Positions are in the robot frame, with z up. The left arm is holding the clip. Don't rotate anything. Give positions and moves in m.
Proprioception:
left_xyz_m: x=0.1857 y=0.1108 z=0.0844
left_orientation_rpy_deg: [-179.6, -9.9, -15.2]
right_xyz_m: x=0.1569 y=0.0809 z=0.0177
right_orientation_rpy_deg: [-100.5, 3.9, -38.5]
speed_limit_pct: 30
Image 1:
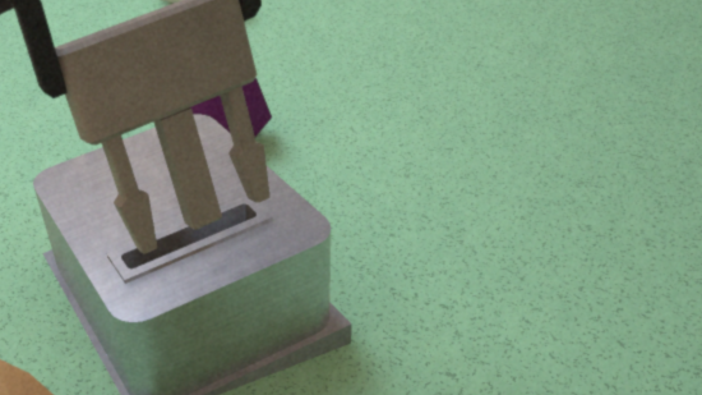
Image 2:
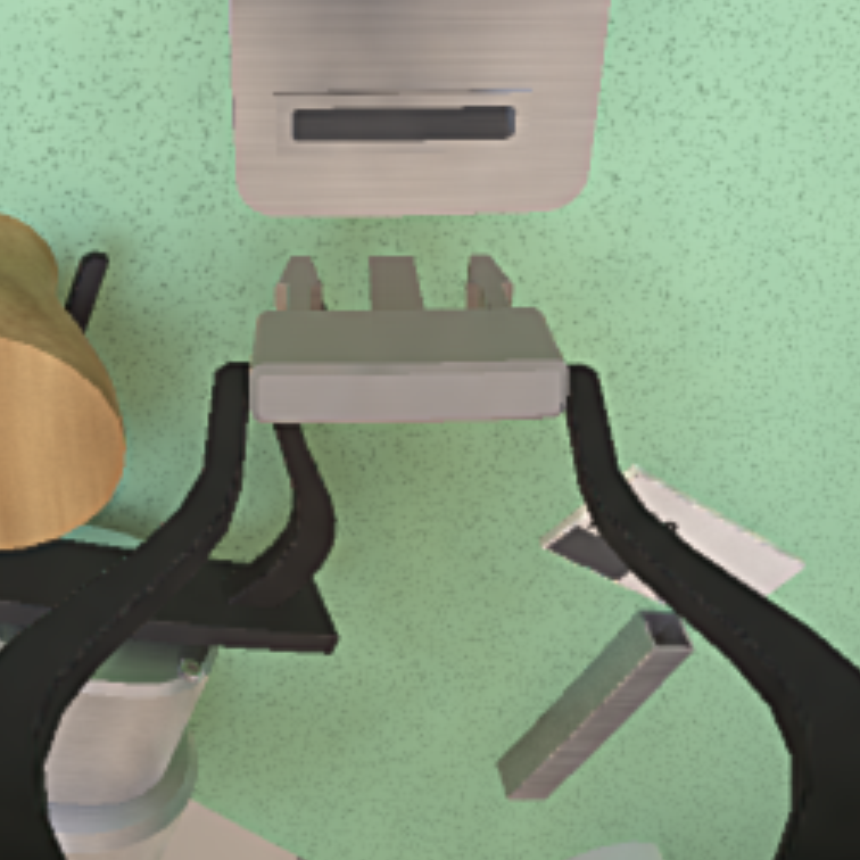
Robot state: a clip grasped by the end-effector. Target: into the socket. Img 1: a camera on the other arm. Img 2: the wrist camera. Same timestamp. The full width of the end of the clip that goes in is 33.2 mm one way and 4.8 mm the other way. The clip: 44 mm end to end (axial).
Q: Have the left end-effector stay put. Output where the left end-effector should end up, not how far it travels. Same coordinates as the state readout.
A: x=0.1857 y=0.1108 z=0.0844
